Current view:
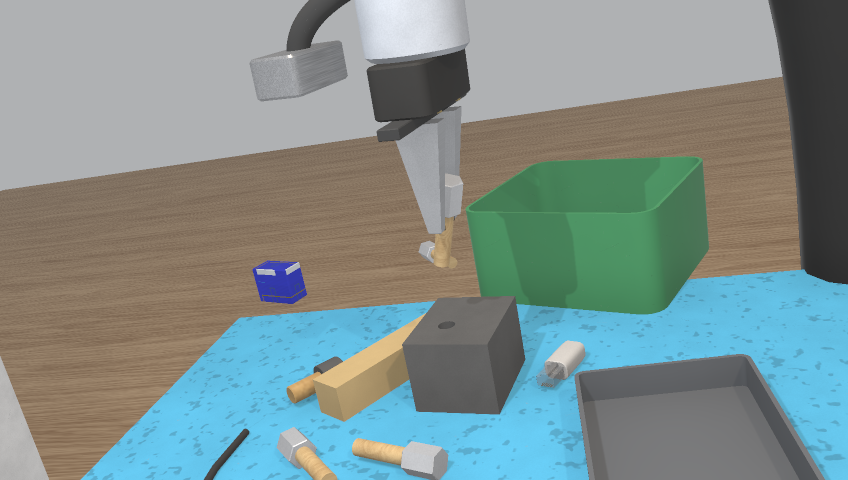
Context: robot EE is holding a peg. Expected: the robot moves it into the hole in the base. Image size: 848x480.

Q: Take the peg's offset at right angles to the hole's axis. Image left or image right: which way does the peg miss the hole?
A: Image right

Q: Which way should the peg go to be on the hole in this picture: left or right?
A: left

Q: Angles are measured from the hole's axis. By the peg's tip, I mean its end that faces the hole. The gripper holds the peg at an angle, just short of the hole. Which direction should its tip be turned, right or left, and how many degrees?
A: Right, 13 degrees

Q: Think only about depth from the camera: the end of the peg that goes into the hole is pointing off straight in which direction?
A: Away from the camera
